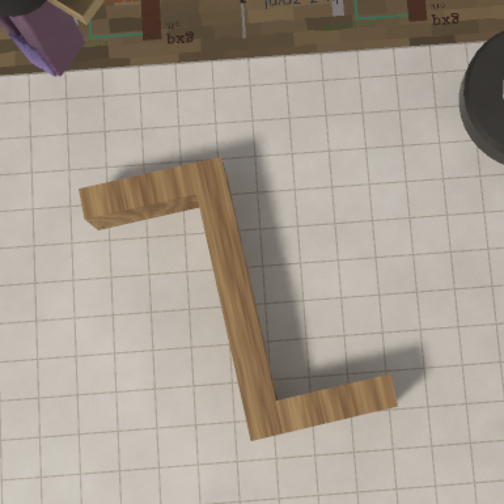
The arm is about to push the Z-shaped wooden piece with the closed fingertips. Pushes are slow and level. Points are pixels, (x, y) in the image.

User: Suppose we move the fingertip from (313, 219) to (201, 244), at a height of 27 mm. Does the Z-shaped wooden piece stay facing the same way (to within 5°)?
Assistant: No
